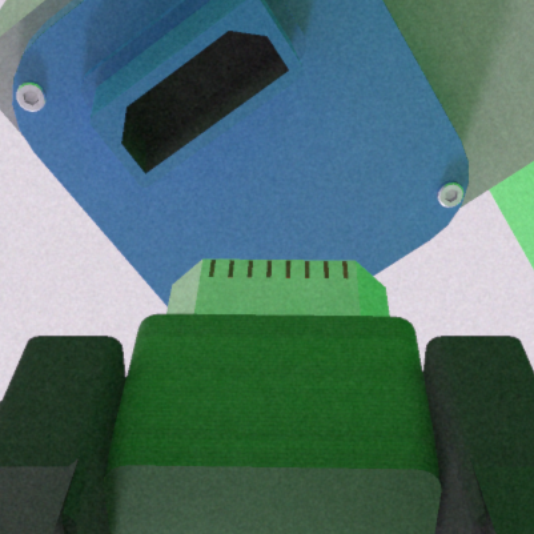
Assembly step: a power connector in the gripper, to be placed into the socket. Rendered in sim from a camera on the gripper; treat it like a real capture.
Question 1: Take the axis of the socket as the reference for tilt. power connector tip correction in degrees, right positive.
-7.3
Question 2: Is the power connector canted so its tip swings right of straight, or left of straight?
Right
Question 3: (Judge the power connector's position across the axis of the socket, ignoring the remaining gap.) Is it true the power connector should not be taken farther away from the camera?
Yes
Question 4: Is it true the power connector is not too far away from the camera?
No
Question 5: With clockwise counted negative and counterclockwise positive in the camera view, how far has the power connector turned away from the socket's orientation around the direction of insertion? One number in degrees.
-33.7°
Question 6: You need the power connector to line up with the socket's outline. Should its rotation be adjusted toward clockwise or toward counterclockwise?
It should be adjusted toward counterclockwise.
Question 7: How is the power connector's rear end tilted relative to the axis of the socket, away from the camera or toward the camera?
away
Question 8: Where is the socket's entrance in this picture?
(196, 96)
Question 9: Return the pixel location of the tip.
(278, 291)
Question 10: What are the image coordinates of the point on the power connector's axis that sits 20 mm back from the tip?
(275, 405)
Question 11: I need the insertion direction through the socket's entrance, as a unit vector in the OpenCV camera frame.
[-0.10, -0.58, 0.81]
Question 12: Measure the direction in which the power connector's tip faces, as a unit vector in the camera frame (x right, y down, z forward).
[0.02, -0.63, 0.78]
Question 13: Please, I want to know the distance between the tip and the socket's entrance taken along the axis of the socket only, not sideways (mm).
33.4
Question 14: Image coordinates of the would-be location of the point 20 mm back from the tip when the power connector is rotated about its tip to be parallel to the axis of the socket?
(301, 392)
